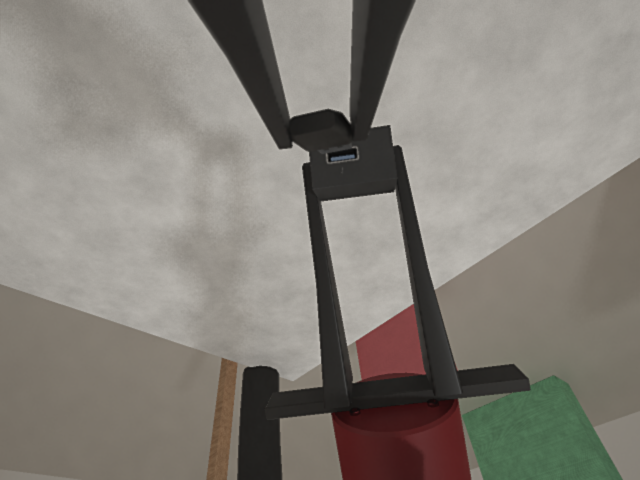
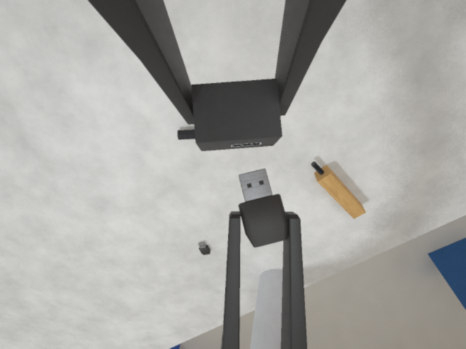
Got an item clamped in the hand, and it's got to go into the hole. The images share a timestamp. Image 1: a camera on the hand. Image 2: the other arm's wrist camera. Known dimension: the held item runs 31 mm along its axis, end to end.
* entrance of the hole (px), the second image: (246, 144)
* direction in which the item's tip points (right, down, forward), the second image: [-0.24, -0.96, 0.17]
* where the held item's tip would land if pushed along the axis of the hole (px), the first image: (338, 156)
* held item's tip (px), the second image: (251, 172)
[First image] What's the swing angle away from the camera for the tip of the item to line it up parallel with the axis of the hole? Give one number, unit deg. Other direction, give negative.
-5
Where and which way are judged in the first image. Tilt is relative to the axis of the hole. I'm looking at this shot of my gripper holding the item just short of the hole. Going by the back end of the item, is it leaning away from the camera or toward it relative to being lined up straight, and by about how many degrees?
Toward the camera, 5°
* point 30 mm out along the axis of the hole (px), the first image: (335, 125)
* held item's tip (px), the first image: (336, 145)
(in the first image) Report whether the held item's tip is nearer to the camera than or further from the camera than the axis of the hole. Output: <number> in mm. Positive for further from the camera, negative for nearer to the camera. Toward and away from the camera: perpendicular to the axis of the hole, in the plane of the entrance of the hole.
0
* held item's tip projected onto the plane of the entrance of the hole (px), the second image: (249, 144)
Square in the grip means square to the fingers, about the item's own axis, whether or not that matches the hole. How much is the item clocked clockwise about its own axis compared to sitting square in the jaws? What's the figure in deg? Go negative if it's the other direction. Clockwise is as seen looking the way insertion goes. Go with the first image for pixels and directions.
-1
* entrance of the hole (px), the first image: (342, 155)
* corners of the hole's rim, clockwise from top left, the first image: (326, 151), (356, 147), (357, 158), (328, 162)
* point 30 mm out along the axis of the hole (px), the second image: (251, 213)
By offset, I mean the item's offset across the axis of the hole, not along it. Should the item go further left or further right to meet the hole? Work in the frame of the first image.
right
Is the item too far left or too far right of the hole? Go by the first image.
left
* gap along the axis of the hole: 12 mm
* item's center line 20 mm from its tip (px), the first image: (321, 131)
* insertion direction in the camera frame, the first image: [0.13, 0.13, 0.98]
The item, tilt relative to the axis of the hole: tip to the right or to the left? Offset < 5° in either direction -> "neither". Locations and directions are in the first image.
right
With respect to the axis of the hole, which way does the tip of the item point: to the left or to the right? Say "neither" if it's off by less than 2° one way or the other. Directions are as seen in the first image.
right
